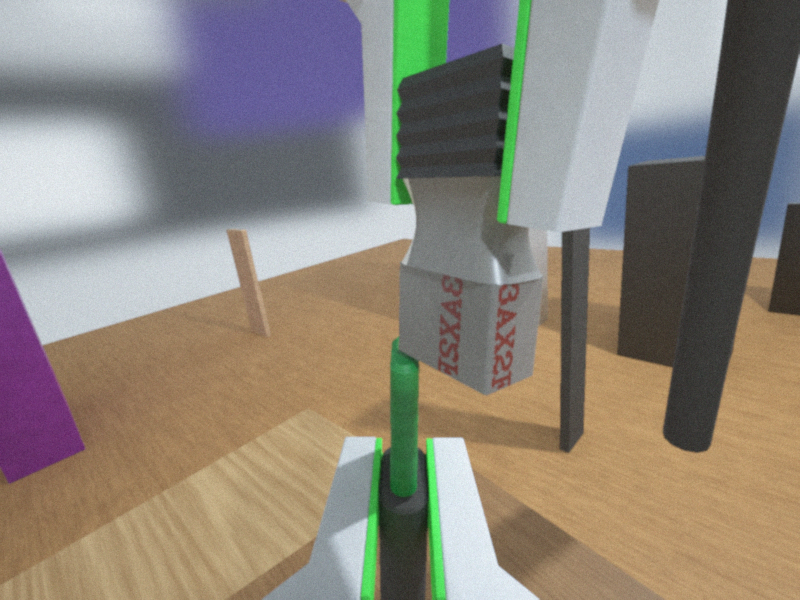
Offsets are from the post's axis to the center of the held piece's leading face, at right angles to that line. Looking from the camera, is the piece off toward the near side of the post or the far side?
Near side
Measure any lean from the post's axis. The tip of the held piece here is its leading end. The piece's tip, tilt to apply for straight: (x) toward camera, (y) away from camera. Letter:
y
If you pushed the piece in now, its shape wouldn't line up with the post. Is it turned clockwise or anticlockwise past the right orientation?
It's turned anticlockwise past it.
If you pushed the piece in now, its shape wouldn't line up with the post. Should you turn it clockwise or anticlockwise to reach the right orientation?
Turn it clockwise.
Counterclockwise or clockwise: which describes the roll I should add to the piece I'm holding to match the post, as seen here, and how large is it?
Clockwise, 38°.
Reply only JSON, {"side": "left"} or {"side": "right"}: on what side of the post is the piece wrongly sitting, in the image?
{"side": "right"}
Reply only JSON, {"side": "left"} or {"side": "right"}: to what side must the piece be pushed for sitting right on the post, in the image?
{"side": "left"}
